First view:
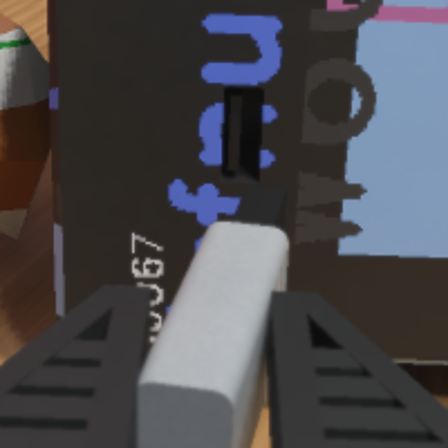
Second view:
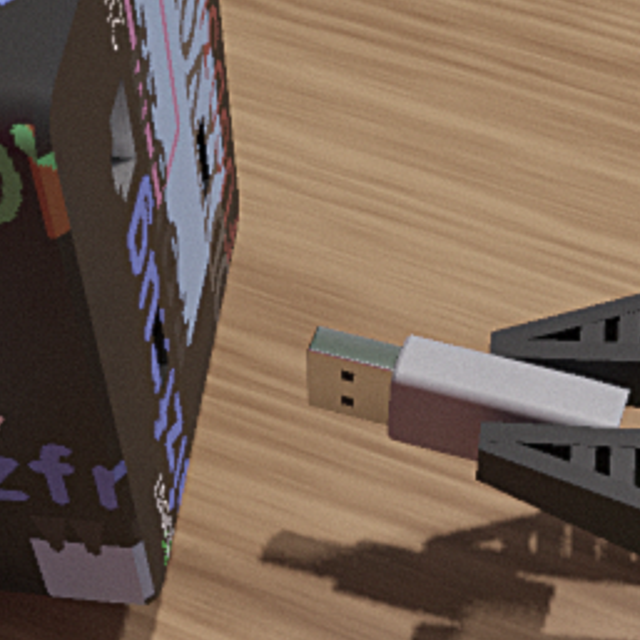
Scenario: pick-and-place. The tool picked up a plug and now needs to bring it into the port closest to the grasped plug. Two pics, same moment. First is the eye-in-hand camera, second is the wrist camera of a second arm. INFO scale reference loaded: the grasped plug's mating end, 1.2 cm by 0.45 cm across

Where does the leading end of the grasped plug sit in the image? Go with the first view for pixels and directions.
(264, 235)

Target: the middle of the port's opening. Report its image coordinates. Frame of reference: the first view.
(242, 135)

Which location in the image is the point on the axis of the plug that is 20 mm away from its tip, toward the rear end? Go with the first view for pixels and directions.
(231, 324)

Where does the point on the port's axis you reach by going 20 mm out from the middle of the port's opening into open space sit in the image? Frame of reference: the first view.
(243, 198)

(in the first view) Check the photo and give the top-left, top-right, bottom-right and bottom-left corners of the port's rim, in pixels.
(224, 86), (264, 87), (259, 183), (220, 182)

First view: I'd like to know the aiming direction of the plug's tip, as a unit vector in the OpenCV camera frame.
[0.19, -0.48, 0.86]

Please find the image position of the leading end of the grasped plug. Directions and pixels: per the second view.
(312, 366)

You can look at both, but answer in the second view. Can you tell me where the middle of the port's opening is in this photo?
(160, 348)

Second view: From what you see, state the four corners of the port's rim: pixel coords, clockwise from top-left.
(158, 302), (168, 363), (162, 391), (151, 331)

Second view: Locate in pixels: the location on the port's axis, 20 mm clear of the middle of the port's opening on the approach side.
(307, 359)

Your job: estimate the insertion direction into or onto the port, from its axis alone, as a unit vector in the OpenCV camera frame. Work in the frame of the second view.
[-0.99, -0.10, 0.12]

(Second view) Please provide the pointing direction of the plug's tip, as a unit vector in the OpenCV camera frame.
[-0.95, -0.28, 0.16]

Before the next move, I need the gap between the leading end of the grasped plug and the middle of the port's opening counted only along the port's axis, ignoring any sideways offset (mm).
20.2 mm

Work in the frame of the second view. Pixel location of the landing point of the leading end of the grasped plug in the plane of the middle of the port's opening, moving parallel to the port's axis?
(167, 354)

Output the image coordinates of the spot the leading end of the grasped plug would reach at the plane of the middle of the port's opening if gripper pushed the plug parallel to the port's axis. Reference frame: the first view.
(260, 169)

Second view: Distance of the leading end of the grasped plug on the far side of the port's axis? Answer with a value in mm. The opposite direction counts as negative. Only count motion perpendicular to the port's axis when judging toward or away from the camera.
4.9

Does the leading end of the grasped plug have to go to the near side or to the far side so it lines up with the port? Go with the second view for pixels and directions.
Near side

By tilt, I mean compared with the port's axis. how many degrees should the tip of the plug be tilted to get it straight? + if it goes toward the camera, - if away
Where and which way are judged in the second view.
+5°

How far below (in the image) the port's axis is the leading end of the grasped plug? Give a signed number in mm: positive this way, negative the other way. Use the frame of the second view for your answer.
0.8

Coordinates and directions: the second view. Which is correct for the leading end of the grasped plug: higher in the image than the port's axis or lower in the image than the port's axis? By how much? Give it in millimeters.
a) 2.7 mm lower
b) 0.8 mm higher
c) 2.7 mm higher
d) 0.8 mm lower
d

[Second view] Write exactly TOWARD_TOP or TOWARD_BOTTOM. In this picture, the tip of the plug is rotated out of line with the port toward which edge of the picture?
TOWARD_TOP

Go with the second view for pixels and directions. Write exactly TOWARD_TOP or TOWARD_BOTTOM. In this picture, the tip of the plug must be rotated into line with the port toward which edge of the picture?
TOWARD_BOTTOM
